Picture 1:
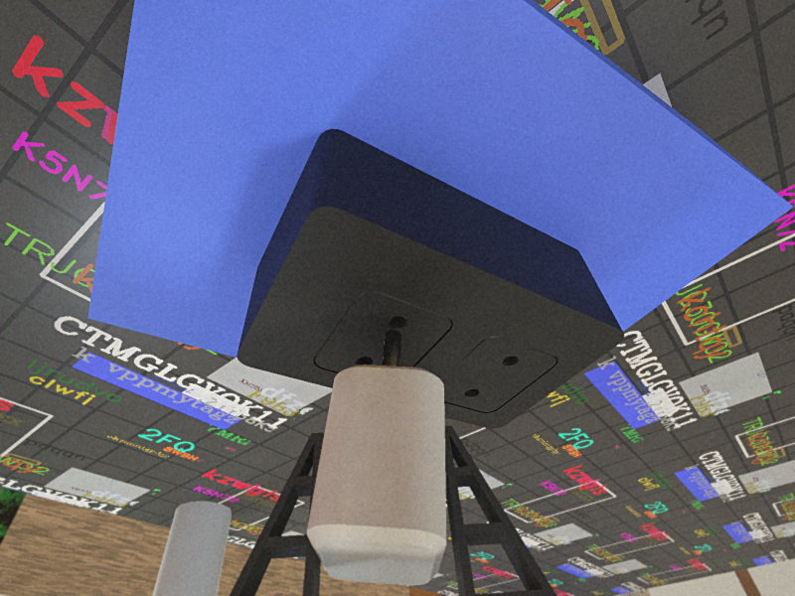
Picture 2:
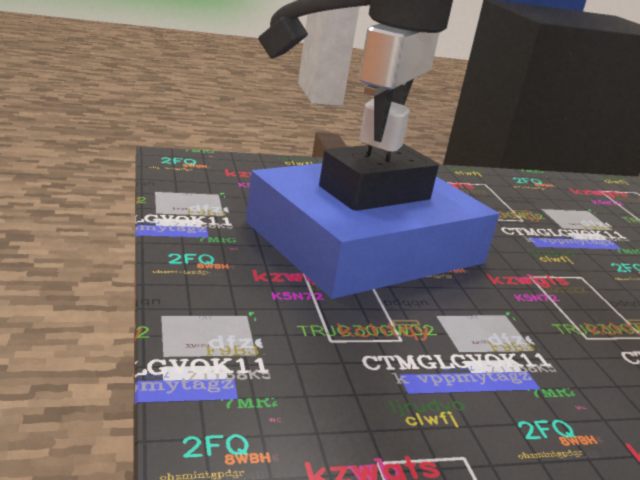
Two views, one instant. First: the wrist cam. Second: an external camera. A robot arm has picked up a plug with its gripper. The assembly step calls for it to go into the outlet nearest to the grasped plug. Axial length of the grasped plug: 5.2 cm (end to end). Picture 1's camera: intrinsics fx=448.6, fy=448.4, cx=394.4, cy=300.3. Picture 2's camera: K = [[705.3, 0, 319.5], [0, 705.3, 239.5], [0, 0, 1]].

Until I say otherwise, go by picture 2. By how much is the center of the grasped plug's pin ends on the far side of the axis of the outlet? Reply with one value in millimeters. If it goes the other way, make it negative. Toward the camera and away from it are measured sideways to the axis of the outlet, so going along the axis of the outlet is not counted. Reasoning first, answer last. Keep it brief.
Picture 2: tip at x=377, y=158, outlet at x=373, y=160
Picture 1: tip at x=393, y=354, outlet at x=380, y=344
Let g be the gap along the axis, d the offset away from picture 2's camera, and s the offset to the right in picture 2
s ≈ 3.7 mm
In picture 2 it looks 2.5 mm out along the axis: 0.94 g + 0.34 d = 2.5
In picture 1 it looks 3.4 mm across the axis (right is positive): 0.95 d + 0.31 s = 3.4
Solving: g = 1.8 mm, d = 2.4 mm
Answer: 2.4
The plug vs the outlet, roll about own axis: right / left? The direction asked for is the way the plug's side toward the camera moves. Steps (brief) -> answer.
Across its tip, its midline runs from x=366, y=154 to x=389, y=162
Matched to the outlet, that would run from x=370, y=152 to x=385, y=163
So it's rolled about 30° right
Answer: right
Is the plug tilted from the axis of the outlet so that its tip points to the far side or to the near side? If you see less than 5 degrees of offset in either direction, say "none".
far side
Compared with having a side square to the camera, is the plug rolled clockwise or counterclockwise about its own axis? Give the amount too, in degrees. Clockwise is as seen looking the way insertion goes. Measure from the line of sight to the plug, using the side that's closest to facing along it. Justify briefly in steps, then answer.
Across its tip, its midline runs from x=366, y=154 to x=389, y=162
Square to the camera, that would run from x=365, y=155 to x=390, y=160
So it's rolled about 18° clockwise
Answer: 18 degrees clockwise
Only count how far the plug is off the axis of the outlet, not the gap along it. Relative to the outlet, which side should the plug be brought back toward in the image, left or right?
Left
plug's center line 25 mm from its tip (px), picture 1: x=386, y=439
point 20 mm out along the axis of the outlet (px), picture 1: x=383, y=407
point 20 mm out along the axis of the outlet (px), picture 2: x=377, y=139
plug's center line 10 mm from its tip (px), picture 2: x=379, y=148
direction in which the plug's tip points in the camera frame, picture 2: [-0.12, 0.82, 0.56]
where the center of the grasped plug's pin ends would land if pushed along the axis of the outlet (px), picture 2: x=377, y=160
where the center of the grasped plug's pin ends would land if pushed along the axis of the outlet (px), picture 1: x=393, y=349
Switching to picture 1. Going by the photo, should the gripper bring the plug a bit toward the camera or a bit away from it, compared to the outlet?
A bit toward the camera, 2.9 mm.
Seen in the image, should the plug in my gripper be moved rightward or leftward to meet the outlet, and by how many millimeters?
Leftward, 3.3 mm
